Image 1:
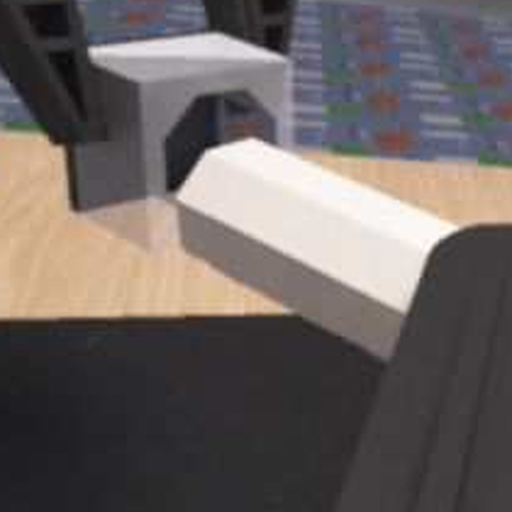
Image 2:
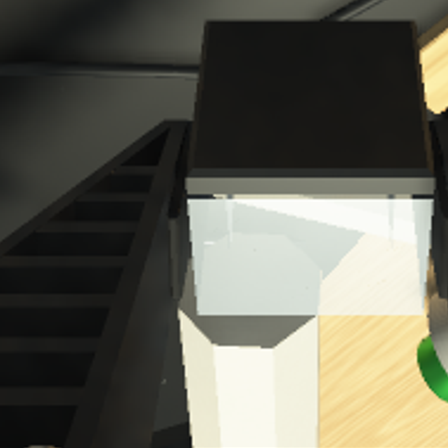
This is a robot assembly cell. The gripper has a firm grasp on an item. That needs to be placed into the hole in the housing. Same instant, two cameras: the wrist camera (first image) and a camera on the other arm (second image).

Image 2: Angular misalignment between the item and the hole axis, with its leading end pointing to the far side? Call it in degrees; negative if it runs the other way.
0
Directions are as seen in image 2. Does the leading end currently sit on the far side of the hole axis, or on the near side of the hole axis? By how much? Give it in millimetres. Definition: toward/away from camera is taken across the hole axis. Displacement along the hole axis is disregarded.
3 mm to the far side
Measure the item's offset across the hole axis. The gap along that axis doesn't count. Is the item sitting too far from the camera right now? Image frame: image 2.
Yes
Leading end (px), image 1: [235, 206]
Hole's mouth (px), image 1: [223, 155]
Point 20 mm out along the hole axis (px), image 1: [300, 189]
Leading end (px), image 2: [250, 287]
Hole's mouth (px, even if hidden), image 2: [310, 227]
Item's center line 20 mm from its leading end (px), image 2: [254, 371]
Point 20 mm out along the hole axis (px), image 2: [310, 320]
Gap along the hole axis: 15 mm
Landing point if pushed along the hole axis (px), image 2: [247, 214]
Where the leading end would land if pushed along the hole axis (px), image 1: [177, 177]
